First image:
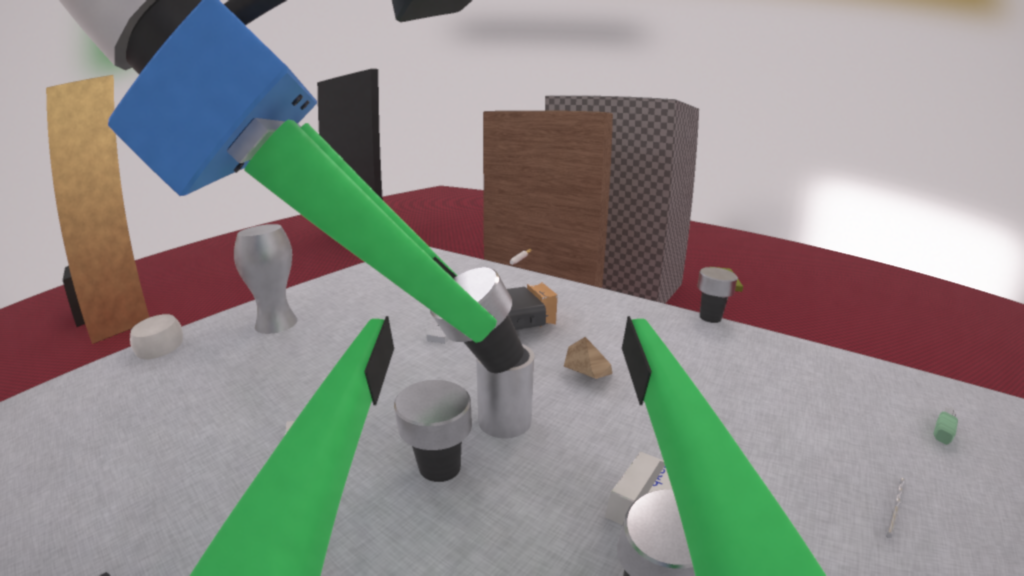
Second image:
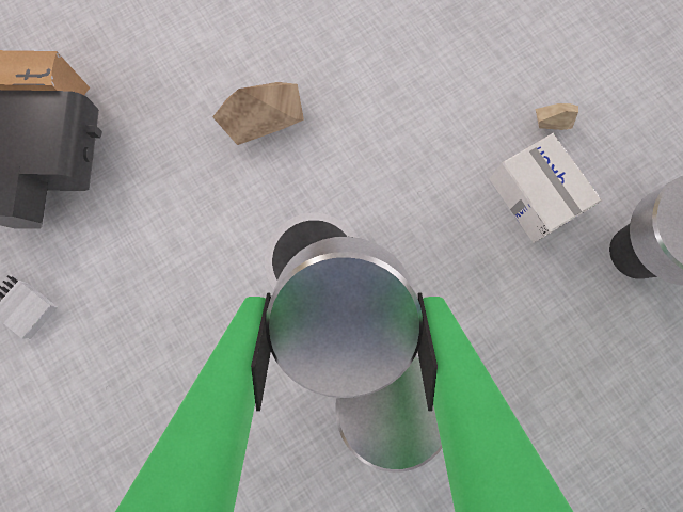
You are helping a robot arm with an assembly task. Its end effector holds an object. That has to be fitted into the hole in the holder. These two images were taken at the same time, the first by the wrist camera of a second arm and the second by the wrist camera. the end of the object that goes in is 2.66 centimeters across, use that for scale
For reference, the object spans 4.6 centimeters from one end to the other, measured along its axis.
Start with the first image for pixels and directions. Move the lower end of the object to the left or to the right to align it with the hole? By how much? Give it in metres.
0.0006 m right
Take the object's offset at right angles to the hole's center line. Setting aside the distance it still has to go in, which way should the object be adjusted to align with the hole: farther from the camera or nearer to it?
Farther
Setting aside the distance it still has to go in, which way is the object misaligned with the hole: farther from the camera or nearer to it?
Nearer
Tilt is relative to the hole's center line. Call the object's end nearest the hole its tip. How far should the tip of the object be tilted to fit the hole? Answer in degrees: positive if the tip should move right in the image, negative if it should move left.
-26°
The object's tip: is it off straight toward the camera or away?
Away, by 10°.
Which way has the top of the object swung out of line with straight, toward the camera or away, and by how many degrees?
Toward the camera, 10°
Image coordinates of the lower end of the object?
(504, 357)
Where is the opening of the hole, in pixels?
(505, 355)
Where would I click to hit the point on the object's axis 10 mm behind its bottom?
(495, 343)
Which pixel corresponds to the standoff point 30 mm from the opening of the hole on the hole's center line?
(505, 305)
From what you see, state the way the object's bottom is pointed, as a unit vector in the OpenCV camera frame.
[0.42, 0.77, 0.47]
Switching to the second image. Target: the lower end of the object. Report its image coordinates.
(344, 270)
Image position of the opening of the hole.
(313, 260)
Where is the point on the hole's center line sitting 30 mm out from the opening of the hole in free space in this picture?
(307, 238)
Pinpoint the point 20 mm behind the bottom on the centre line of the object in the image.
(344, 292)
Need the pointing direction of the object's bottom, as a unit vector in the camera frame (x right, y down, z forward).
[0.00, -0.26, 0.96]
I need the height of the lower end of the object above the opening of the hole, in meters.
0.0054
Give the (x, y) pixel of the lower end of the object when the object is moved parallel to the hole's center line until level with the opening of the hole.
(344, 273)
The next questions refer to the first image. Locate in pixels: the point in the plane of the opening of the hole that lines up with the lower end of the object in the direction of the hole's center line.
(504, 365)
